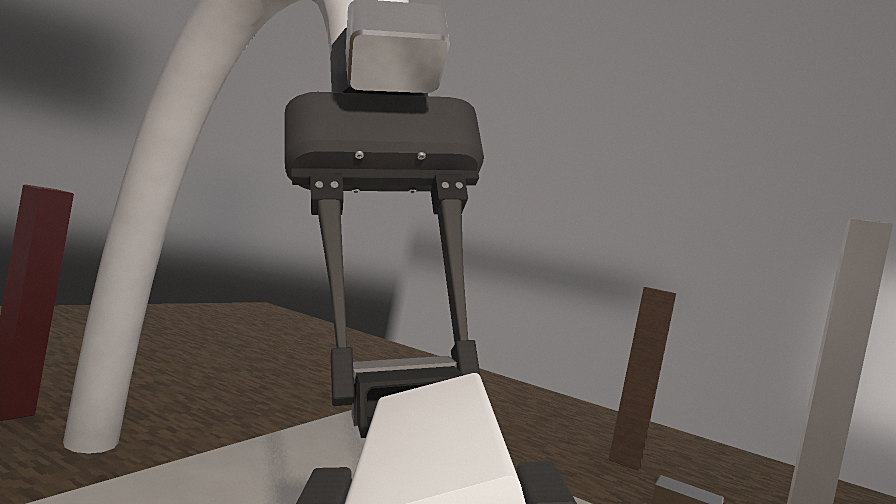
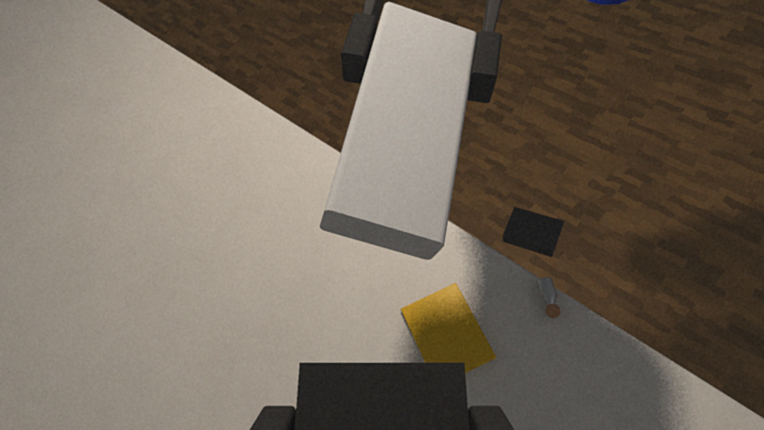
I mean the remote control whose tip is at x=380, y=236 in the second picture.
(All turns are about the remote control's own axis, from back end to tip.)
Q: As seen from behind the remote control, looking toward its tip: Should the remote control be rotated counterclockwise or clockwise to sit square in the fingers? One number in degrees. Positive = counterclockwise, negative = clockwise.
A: -13.6

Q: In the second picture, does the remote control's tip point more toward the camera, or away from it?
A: Toward
